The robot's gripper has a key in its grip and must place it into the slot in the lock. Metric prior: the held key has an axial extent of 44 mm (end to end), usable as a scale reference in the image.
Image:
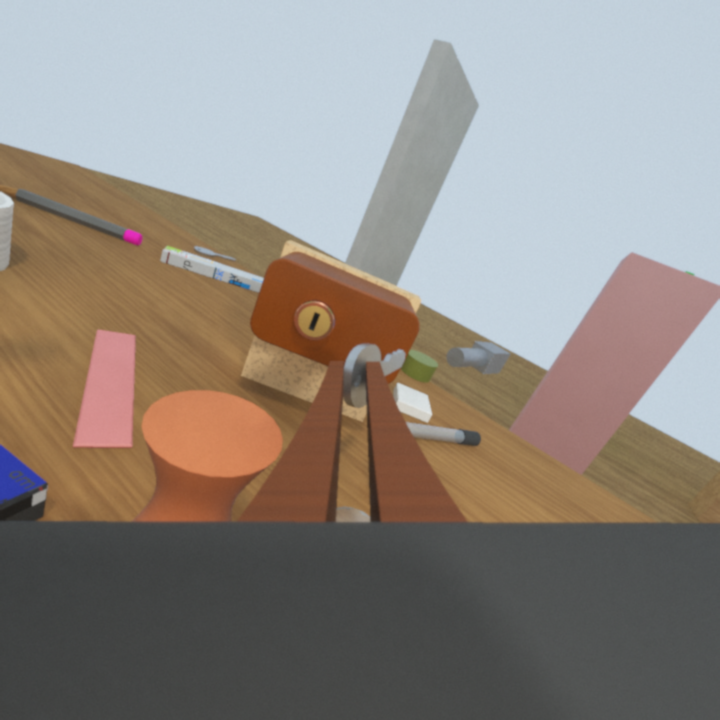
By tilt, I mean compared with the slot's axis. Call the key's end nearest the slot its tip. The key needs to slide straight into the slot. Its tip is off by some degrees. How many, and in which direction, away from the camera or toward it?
4.8 degrees, away from the camera.
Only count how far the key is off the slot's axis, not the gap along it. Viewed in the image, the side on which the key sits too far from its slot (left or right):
Right
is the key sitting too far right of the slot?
yes
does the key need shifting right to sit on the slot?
no
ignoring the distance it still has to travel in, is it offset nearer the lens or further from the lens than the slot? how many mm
further from the lens, 7 mm
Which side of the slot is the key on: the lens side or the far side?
the far side
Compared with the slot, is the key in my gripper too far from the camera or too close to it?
It's too far from the camera.
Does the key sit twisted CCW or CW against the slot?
It sits twisted 21.5° CCW.
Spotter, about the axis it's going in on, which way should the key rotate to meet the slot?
Clockwise
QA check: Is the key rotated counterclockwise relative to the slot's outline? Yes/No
Yes
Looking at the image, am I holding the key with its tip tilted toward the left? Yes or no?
No
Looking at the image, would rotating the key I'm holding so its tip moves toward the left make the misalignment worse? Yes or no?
No
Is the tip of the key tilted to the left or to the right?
The tip is tilted to the right.
